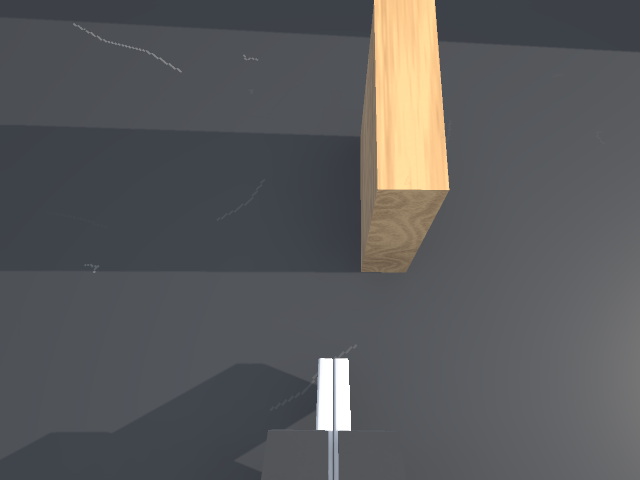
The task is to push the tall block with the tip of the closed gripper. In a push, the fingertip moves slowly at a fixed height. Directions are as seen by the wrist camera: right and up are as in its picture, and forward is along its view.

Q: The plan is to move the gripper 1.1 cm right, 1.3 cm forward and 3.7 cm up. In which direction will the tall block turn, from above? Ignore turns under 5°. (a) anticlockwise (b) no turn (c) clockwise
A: b

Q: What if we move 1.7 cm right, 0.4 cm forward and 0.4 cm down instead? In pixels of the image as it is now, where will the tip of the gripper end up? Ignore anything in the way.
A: (389, 385)

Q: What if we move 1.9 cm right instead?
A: (397, 376)
